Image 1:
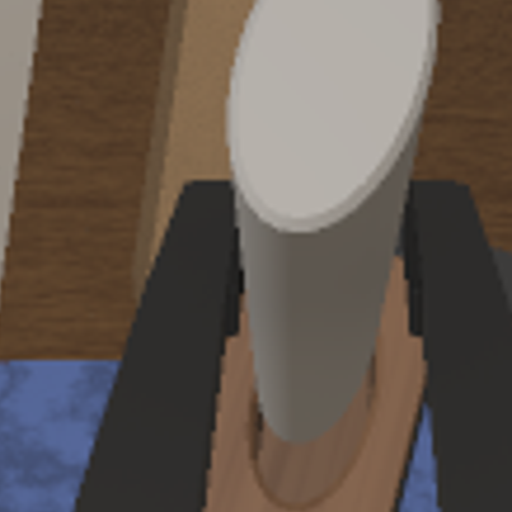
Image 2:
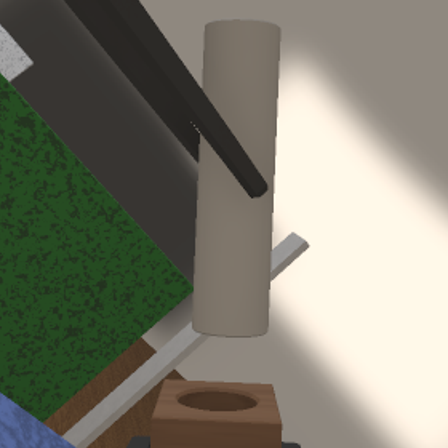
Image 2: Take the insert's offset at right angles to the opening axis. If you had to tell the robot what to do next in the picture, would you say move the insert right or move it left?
I'd say move it left.

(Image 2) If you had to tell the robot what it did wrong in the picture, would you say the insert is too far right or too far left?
I'd say it's too far right.
